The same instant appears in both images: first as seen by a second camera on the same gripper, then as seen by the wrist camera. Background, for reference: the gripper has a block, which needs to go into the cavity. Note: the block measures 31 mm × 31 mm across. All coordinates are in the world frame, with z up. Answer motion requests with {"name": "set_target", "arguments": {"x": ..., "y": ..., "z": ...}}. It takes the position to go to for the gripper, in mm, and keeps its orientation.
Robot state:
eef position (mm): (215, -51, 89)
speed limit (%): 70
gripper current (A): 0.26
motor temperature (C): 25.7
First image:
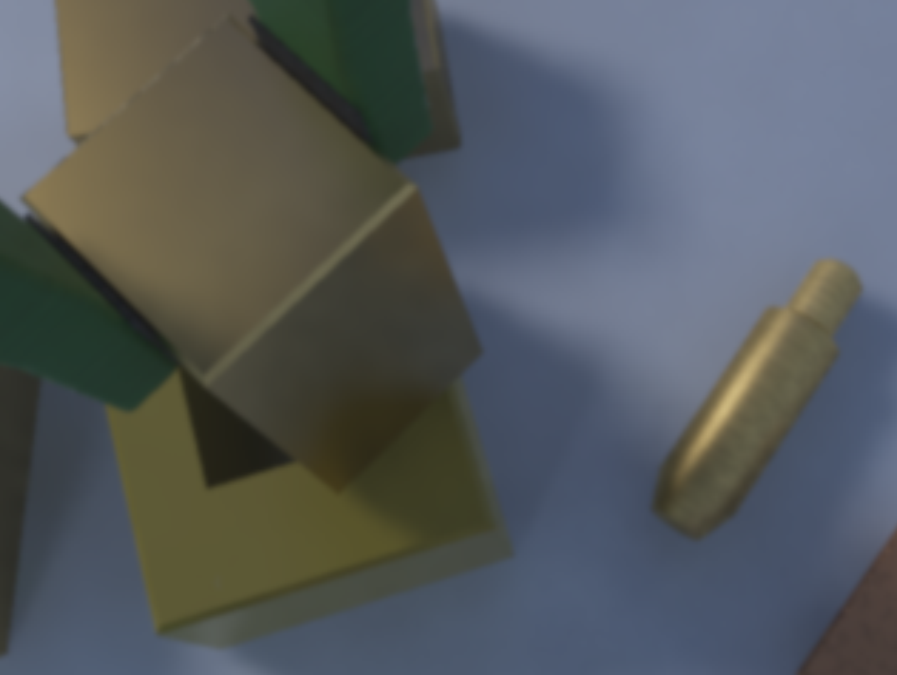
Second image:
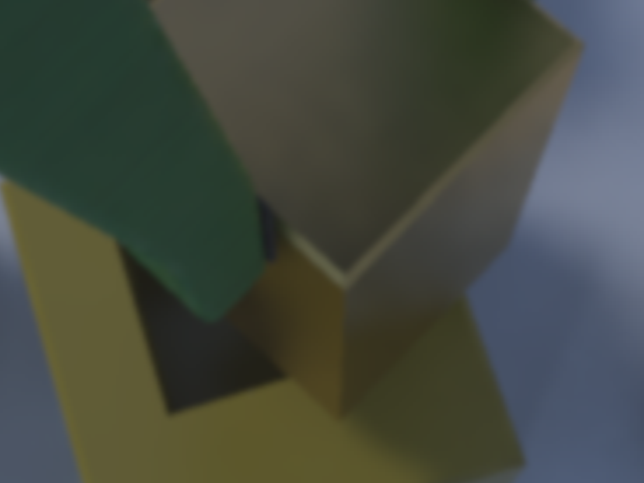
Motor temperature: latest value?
25.7 C
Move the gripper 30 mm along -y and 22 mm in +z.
{"name": "set_target", "arguments": {"x": 215, "y": -81, "z": 111}}
